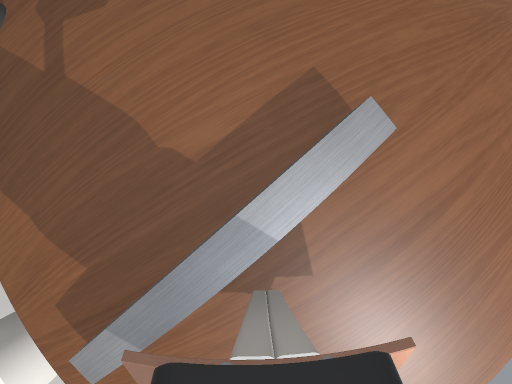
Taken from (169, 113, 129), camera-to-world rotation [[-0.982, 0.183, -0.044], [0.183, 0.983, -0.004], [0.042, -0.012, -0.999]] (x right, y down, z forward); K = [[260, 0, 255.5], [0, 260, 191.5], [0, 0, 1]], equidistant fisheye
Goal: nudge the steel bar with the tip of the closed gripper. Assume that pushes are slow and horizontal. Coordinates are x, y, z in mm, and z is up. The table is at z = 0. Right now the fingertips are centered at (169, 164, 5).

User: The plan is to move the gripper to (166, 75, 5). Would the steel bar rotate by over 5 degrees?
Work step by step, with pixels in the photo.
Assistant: The push goes from (265, 295) to (237, 117).
In the photo, it goes mostly up.
The center of mass is at (210, 263). Projected to the push's height, it's at (212, 259).
The push's line passes right of the center of mass.
Pushing up, right of the center of mass, turns it counterclockwise.
Answer: Yes.

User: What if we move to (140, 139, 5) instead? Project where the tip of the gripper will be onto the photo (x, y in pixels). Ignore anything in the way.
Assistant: (312, 236)

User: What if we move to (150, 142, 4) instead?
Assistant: (295, 246)
